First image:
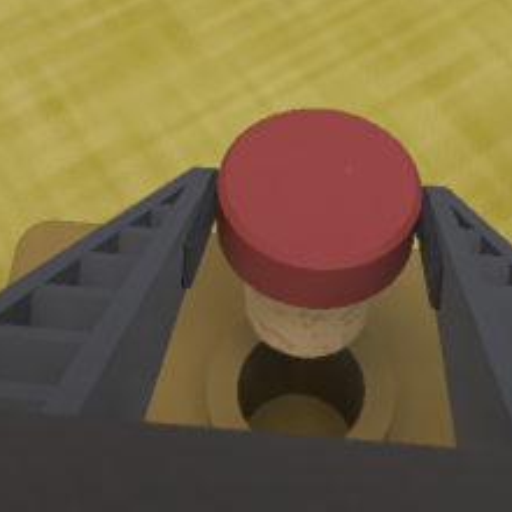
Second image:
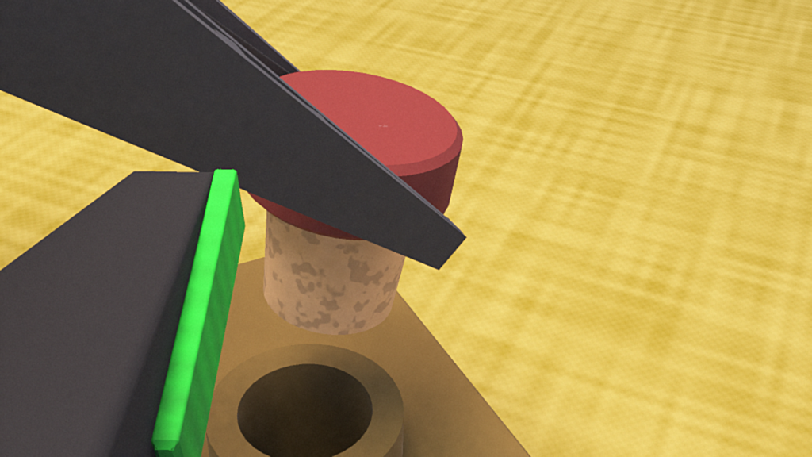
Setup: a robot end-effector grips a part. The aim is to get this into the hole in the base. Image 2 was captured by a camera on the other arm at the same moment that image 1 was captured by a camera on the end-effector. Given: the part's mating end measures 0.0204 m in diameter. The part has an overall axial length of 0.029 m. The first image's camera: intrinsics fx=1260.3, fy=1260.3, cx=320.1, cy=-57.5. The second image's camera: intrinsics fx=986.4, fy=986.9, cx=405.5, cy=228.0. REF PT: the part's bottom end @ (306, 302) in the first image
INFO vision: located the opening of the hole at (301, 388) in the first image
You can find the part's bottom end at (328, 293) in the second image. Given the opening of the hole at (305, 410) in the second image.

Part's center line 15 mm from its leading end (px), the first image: (313, 241)
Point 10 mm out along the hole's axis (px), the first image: (303, 362)
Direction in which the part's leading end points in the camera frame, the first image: [-0.07, 0.77, 0.64]
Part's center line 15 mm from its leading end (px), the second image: (342, 205)
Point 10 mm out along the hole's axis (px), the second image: (302, 362)
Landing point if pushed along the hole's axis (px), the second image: (331, 400)
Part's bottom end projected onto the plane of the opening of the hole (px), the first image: (302, 361)
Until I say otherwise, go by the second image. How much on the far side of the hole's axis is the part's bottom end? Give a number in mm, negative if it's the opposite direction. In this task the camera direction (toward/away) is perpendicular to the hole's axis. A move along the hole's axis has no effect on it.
+1.8
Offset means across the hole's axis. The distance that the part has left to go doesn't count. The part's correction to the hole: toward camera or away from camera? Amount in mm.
Toward camera, 1.8 mm.
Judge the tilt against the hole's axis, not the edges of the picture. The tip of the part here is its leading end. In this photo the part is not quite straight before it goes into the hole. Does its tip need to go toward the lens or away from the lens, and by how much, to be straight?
Away from the lens, 2°
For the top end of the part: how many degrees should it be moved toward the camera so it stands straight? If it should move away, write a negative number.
+2°
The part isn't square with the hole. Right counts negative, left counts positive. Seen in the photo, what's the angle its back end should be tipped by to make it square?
8°
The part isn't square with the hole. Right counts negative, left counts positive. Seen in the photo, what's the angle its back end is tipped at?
-8°
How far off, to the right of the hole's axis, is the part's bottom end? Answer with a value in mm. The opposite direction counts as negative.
+4.1
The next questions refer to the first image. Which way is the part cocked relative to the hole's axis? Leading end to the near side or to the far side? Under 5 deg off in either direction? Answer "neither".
Near side
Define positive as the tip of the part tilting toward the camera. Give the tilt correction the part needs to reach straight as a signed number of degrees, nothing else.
-8
